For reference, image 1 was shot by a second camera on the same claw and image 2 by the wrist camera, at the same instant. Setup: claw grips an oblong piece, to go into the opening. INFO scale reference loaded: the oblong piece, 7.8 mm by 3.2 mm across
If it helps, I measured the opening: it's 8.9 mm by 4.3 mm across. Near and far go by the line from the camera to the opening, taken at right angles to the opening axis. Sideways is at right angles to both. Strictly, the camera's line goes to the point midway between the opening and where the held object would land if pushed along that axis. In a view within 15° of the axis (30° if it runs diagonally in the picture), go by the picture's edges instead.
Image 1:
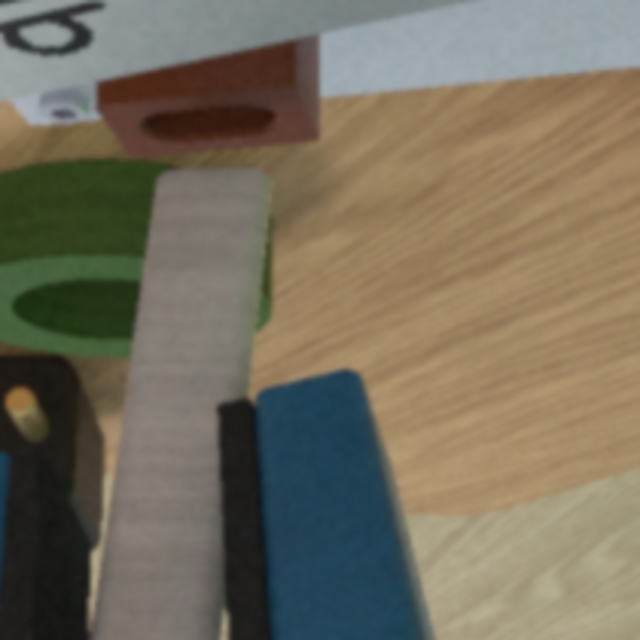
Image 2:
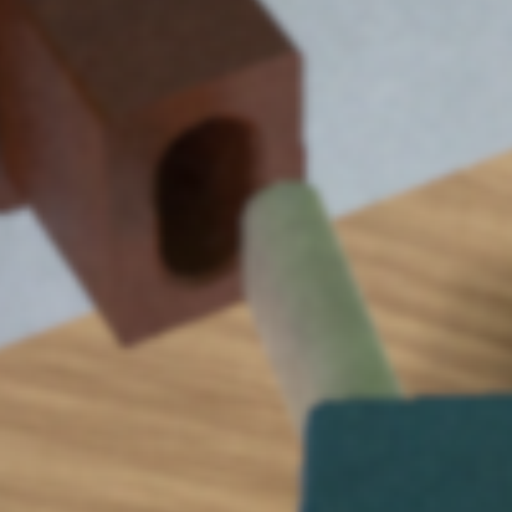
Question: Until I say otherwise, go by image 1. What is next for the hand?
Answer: Tilt the oblong piece's tail end 6° right and 10° away from the camera, pivoting on its tip. Move the oblong piece 1.4 mm toward the camera. Then guide it straight in.
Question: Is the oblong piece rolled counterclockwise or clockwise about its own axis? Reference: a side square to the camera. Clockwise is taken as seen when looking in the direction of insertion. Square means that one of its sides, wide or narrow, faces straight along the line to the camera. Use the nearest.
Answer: counterclockwise
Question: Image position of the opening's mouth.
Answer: [209, 124]
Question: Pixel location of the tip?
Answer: [215, 176]
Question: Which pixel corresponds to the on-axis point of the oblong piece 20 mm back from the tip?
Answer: [179, 451]
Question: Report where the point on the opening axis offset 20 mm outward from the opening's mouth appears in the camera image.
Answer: [204, 417]
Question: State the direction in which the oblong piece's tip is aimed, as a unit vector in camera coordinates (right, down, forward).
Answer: [0.12, -0.87, 0.47]
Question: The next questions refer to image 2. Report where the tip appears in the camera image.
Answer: [279, 239]
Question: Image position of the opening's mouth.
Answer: [209, 203]
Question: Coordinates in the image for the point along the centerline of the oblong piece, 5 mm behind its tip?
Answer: [316, 333]
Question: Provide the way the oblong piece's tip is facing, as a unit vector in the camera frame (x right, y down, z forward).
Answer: [-0.33, -0.76, 0.56]
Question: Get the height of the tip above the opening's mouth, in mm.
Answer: 3.1
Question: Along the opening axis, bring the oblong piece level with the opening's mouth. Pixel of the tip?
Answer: [242, 190]
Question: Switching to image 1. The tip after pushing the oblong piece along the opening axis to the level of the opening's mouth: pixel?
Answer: [215, 133]
